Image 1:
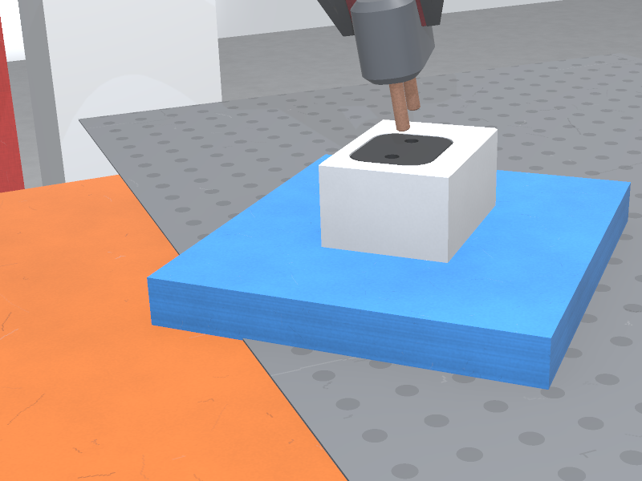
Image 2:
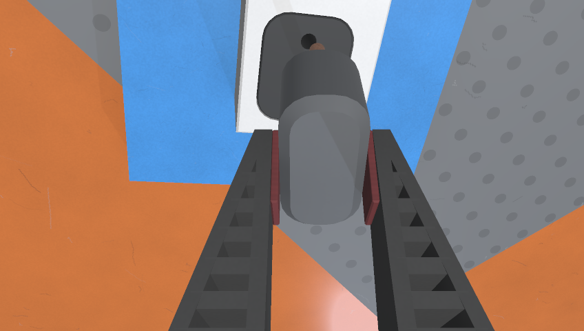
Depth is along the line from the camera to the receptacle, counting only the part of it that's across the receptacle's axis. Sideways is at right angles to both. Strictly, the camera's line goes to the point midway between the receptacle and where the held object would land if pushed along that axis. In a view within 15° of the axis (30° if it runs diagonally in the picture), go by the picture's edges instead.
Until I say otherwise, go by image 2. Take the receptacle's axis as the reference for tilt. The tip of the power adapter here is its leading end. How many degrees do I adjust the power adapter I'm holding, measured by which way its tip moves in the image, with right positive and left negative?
-9°
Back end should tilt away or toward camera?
toward
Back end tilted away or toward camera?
away
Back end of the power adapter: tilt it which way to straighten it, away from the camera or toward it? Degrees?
Toward the camera, 3°
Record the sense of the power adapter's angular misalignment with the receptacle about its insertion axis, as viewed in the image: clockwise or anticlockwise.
anticlockwise
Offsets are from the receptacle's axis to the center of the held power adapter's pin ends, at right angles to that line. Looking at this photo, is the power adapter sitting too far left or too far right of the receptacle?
It's sitting too far right.
